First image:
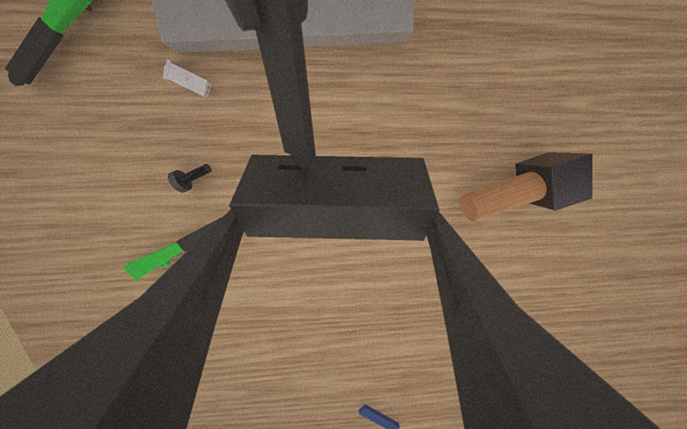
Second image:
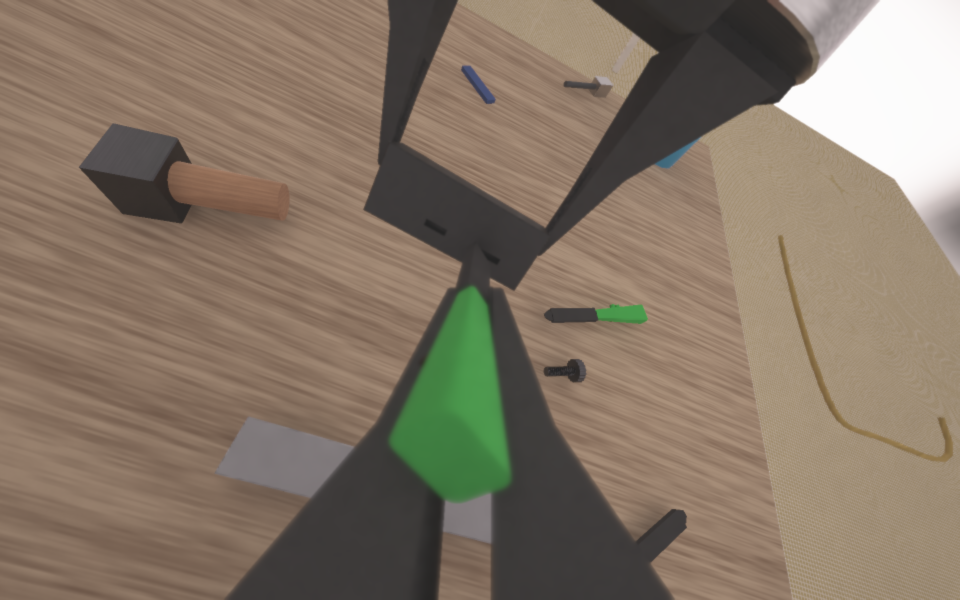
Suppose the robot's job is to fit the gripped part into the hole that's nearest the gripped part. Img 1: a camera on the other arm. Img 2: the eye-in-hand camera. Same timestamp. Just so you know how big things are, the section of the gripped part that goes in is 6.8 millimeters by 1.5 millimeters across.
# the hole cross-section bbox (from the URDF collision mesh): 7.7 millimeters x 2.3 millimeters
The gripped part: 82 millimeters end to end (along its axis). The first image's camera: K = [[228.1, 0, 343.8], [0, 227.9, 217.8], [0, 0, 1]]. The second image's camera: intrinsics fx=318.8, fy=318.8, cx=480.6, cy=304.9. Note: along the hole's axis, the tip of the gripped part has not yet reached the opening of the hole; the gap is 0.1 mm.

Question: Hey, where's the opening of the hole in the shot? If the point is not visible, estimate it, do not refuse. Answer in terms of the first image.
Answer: (290, 167)

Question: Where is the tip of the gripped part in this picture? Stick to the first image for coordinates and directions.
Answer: (302, 167)

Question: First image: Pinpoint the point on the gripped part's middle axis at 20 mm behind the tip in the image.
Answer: (291, 103)

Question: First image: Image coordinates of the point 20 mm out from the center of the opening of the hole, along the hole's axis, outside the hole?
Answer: (275, 103)

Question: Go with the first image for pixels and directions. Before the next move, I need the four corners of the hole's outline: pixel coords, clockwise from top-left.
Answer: (278, 164), (302, 165), (301, 169), (277, 169)

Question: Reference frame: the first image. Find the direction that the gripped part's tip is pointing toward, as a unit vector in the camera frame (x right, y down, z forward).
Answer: [-0.01, 0.62, 0.79]

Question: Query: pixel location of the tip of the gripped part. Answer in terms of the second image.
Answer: (479, 251)

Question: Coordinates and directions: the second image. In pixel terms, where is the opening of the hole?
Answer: (489, 257)

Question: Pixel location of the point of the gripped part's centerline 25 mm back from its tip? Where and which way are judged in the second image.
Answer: (475, 277)

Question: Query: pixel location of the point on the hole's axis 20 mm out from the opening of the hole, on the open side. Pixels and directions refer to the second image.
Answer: (488, 277)

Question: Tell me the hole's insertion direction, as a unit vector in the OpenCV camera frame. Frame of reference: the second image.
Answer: [0.03, -0.43, 0.90]

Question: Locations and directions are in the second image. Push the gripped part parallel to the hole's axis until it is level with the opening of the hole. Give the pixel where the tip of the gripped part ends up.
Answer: (479, 251)

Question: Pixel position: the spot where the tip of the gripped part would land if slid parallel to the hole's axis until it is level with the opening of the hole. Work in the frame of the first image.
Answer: (302, 167)

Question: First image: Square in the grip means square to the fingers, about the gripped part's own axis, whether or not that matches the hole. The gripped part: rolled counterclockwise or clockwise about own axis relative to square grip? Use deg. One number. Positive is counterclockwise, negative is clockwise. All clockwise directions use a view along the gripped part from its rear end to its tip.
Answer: 31

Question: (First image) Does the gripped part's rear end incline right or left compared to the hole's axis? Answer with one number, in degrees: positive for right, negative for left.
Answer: 0

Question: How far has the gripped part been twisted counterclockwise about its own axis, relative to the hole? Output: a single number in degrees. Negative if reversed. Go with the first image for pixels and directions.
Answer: -29

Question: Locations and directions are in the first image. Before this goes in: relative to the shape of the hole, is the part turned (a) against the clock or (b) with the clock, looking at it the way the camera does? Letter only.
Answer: b

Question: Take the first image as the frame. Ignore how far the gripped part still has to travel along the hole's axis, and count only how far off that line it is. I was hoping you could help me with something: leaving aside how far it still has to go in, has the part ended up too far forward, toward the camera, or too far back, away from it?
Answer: forward

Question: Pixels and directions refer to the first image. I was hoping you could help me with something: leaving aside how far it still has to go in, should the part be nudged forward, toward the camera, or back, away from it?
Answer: back
